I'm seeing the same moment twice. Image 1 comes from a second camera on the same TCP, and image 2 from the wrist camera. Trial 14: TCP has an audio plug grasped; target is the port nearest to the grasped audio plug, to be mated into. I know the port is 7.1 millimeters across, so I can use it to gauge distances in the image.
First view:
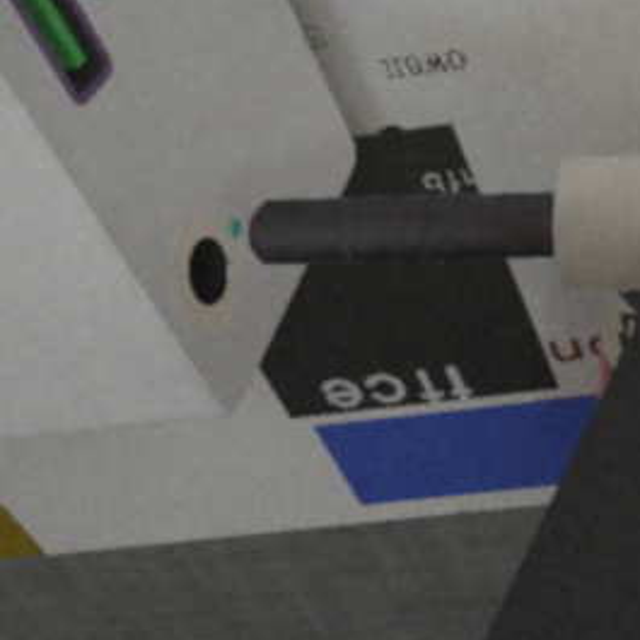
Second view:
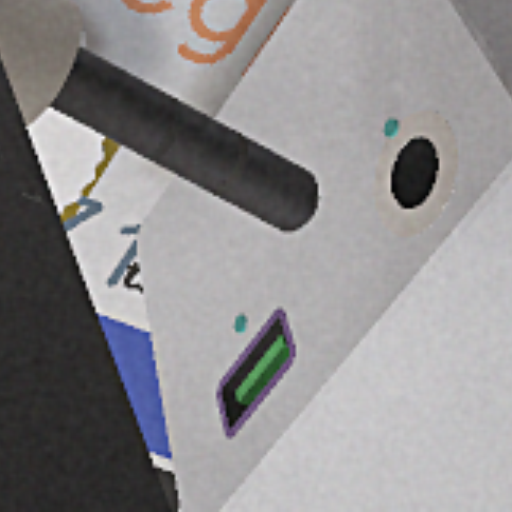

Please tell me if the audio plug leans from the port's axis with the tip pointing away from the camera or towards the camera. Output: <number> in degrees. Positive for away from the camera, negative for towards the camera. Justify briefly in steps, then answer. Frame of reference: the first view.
If it were straight, the audio plug would be seen about 60° from end-on
It's seen about 65° from end-on
Its tail end leans 65 - 60 = 5° away from the camera, so its tip points towards the camera
Answer: -5

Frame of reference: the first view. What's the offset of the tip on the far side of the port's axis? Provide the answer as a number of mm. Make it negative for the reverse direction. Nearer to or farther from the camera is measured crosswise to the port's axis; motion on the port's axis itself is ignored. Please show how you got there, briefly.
The first view: tip at (258, 232), port at (208, 271)
The second view: tip at (303, 205), port at (414, 172)
Let g be the gap along the axis, d the offset away from the first view's camera, and s the offset downward in the first view
s ≈ -3.2 mm
In the first view it looks 4.5 mm out along the axis: 0.85 g + 0.53 d + 0.01 s = 4.5
In the second view it looks 6.9 mm across the axis (down is positive): -0.95 d - 0.32 s = 6.9
Solving: g = 9.2 mm, d = -6.2 mm
Answer: -6.2
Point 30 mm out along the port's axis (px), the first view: (490, 237)
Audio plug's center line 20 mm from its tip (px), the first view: (464, 226)
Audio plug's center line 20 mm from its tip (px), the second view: (131, 112)
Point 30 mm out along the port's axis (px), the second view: (138, 62)
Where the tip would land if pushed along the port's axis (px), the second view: (386, 238)
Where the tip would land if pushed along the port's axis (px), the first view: (169, 243)

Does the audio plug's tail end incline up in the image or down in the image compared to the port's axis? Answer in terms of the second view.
Up

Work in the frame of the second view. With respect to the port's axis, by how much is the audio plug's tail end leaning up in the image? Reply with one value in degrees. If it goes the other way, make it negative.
6
